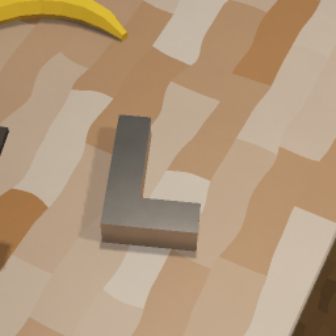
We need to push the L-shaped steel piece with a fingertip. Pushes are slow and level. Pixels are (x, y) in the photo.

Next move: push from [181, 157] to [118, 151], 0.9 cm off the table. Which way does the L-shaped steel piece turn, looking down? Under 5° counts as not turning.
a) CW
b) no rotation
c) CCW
c
